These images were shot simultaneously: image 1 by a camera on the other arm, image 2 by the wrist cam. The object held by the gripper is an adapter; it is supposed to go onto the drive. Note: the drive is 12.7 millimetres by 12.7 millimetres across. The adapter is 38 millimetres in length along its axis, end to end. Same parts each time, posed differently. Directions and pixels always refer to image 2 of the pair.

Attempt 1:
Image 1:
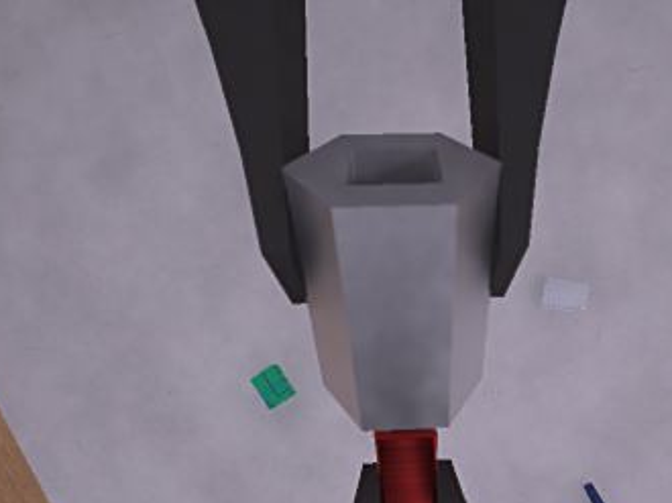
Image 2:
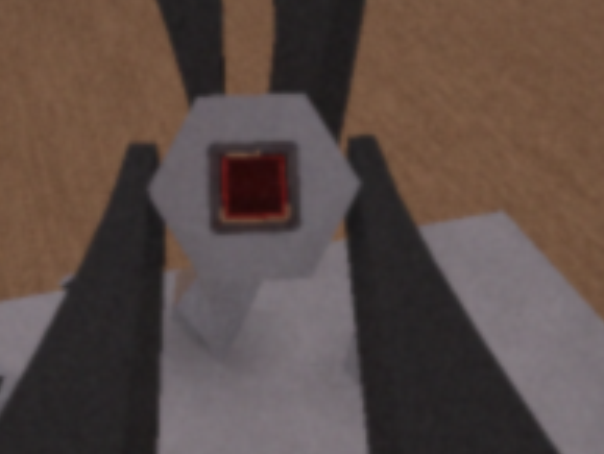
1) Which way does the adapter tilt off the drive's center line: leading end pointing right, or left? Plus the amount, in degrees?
0°
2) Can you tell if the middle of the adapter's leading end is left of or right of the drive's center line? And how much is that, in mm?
0 mm
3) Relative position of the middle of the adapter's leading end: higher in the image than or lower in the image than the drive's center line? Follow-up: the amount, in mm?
0 mm
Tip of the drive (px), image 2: (254, 187)
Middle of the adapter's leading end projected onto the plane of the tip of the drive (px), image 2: (254, 187)
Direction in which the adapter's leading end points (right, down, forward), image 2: [-0.04, 0.04, 1.00]

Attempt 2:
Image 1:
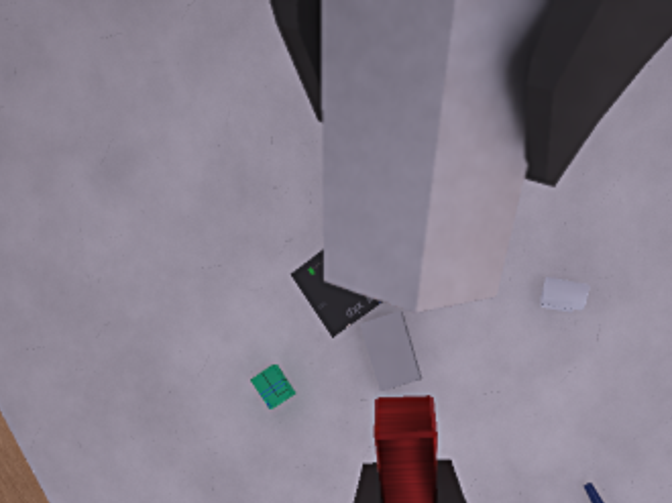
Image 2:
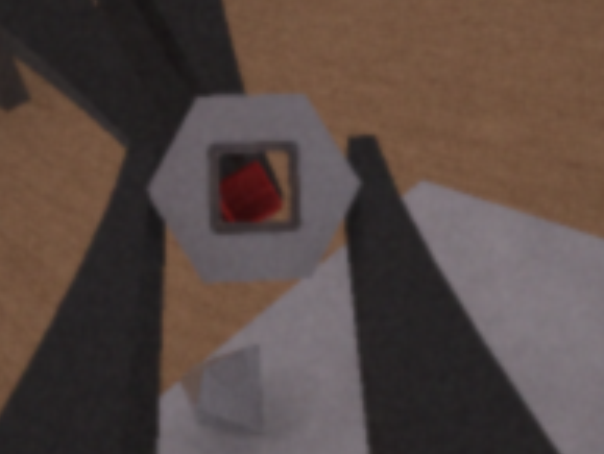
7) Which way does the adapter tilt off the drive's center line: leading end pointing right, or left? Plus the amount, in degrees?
Right, 5°
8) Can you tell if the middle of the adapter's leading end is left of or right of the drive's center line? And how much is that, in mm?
Left, 1 mm
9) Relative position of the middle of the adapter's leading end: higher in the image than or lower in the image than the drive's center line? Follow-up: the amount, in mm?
Lower, 2 mm
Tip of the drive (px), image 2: (247, 196)
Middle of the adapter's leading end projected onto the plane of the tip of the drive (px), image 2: (243, 205)
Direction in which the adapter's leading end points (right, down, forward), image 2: [-0.04, 0.04, 1.00]

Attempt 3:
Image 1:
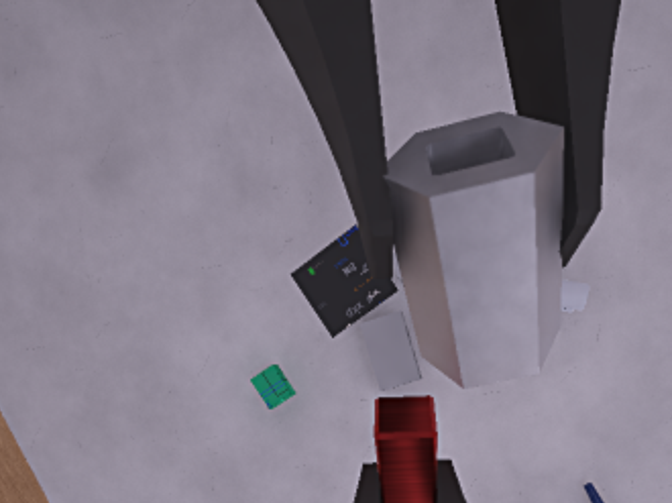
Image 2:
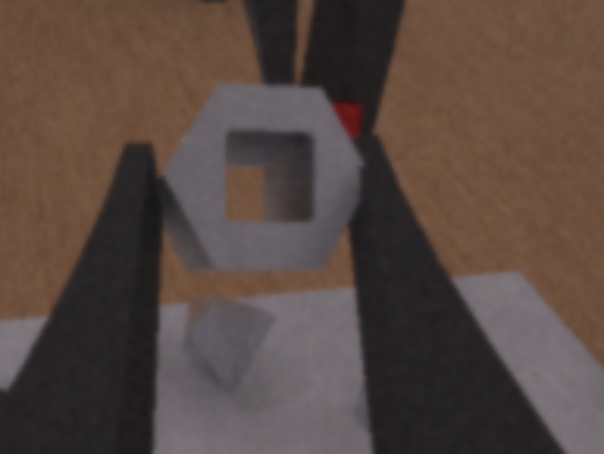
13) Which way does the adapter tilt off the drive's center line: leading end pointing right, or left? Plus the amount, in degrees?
Left, 11°
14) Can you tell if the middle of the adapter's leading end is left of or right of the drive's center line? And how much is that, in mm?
Left, 20 mm
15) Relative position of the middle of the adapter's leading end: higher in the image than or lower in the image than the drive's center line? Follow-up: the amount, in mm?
Lower, 14 mm
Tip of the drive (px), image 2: (329, 129)
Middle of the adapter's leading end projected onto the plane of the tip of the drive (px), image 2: (229, 201)
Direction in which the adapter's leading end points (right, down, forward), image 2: [-0.23, 0.15, 0.96]

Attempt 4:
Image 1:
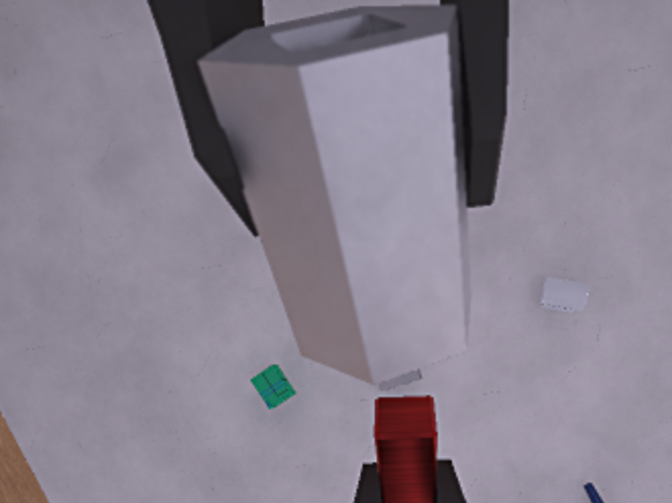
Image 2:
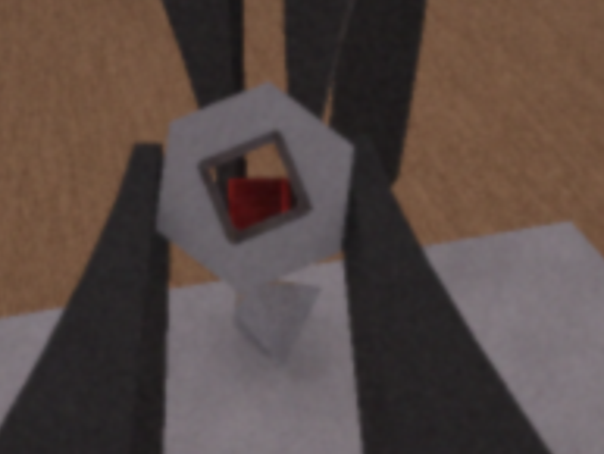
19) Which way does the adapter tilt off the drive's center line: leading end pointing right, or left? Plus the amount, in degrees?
Left, 6°
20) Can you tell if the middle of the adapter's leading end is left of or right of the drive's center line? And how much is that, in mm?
Right, 2 mm
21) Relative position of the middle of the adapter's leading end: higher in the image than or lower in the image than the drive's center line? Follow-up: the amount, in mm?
Higher, 4 mm
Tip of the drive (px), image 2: (257, 206)
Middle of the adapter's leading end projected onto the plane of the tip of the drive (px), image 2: (265, 187)
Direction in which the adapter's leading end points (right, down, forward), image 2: [-0.04, 0.04, 1.00]

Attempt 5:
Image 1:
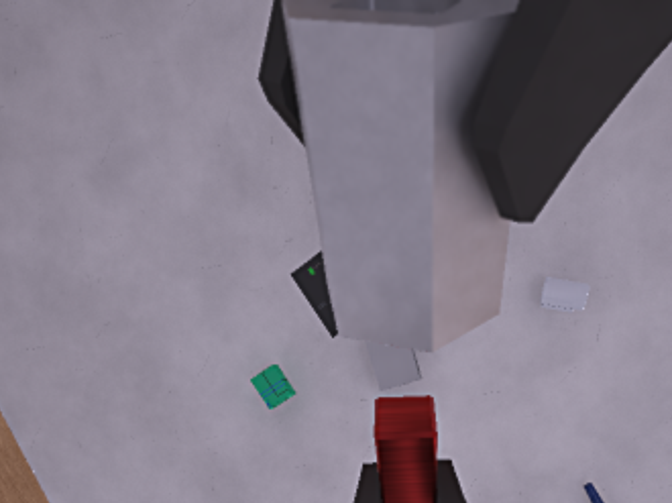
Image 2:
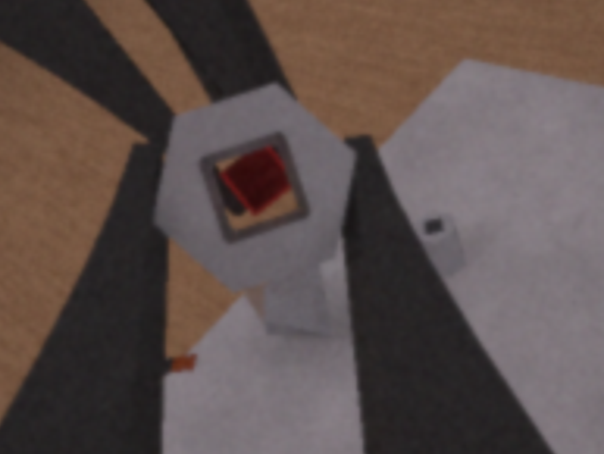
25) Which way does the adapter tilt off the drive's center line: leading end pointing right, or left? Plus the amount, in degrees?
0°
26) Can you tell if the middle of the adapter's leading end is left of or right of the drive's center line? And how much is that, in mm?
Left, 1 mm
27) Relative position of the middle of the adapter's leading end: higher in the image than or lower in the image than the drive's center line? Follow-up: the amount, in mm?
Lower, 2 mm
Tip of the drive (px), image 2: (259, 177)
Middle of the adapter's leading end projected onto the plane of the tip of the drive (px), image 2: (254, 187)
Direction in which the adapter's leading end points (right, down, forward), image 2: [-0.04, 0.04, 1.00]
